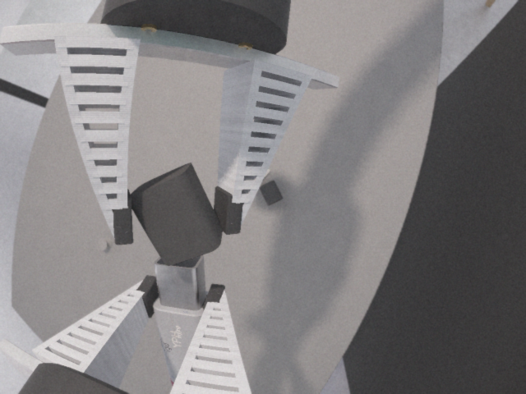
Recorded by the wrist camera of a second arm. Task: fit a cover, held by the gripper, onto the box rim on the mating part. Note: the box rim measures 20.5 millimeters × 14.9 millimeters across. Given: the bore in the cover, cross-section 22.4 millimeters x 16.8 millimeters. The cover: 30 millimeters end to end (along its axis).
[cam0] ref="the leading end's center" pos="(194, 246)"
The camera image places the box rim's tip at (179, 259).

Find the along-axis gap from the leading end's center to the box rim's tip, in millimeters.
11.4 mm
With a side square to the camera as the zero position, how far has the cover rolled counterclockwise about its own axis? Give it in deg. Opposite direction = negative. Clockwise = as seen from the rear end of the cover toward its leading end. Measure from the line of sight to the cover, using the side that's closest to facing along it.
-23
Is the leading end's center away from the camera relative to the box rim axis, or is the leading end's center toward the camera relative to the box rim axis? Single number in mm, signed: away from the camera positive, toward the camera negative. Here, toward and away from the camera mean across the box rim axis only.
-12.3
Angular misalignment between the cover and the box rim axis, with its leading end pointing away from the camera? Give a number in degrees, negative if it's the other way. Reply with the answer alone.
3
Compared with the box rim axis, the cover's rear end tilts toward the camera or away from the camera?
toward
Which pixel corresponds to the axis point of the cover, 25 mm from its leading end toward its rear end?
(164, 191)
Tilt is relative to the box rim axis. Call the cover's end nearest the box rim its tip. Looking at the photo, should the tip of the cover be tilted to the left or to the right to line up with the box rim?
To the left.
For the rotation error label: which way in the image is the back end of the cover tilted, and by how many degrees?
Left, 24°
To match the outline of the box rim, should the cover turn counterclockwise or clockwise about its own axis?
clockwise
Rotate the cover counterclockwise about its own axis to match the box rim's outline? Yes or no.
no
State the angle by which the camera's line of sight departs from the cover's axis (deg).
66°
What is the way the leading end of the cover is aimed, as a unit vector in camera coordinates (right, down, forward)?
[0.35, 0.86, 0.36]
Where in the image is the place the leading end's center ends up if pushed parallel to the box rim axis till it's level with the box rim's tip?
(196, 271)
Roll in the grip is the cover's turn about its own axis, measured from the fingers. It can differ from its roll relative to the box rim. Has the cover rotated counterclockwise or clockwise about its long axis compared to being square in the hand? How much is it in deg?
clockwise, 31°
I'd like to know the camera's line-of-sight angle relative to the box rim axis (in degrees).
64°
